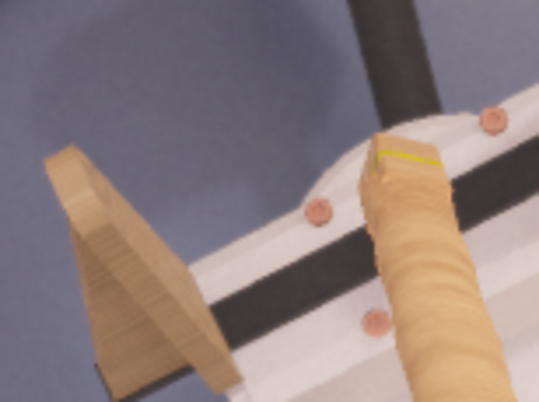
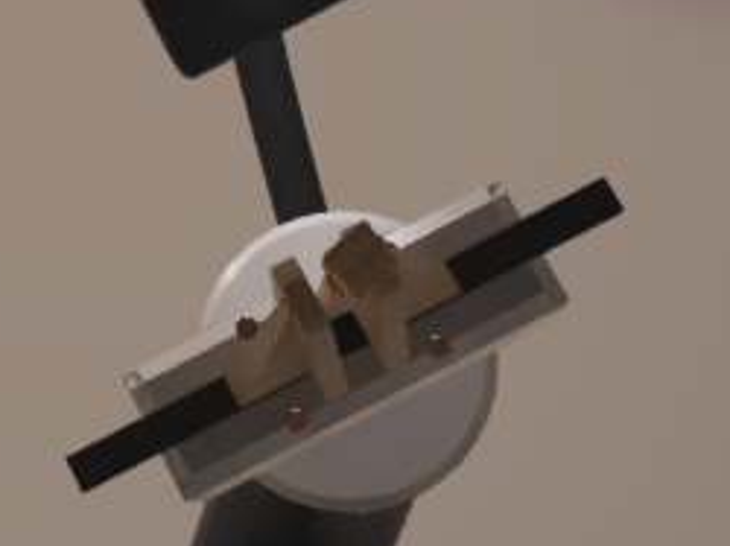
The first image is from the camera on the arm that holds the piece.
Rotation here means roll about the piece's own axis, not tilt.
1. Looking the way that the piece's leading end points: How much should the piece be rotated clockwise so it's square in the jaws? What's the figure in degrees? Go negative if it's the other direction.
-14
